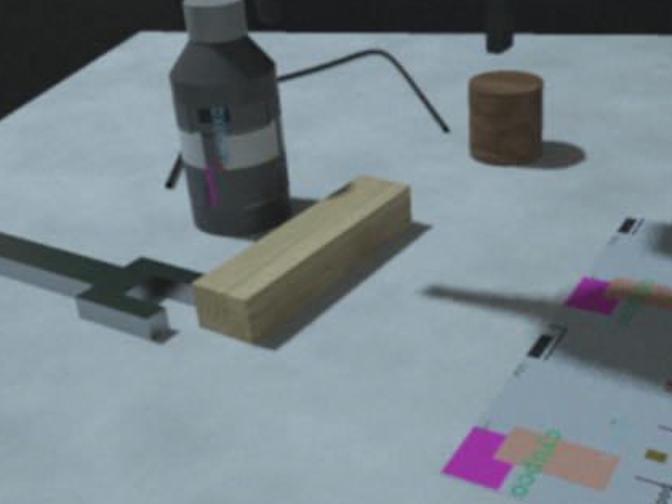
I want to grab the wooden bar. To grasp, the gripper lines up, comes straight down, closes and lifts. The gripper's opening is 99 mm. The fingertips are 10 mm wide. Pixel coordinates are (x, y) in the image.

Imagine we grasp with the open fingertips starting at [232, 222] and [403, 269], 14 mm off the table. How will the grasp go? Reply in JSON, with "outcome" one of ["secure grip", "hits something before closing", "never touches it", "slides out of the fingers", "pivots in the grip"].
{"outcome": "secure grip"}
